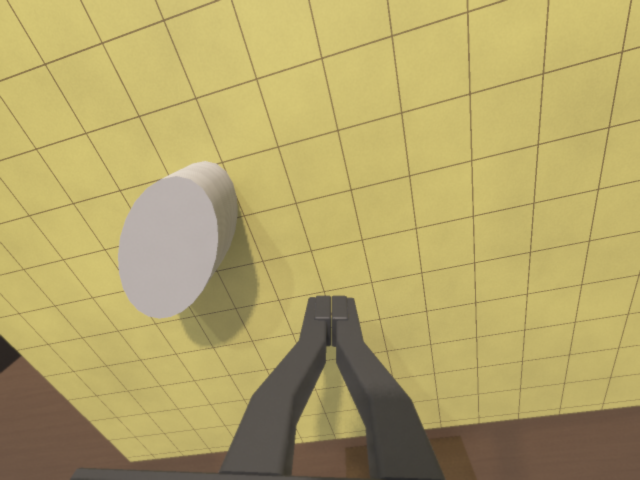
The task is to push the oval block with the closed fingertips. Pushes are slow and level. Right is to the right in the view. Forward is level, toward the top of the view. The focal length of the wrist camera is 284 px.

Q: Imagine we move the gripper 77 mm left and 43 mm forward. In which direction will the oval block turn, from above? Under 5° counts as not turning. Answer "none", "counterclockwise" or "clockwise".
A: counterclockwise
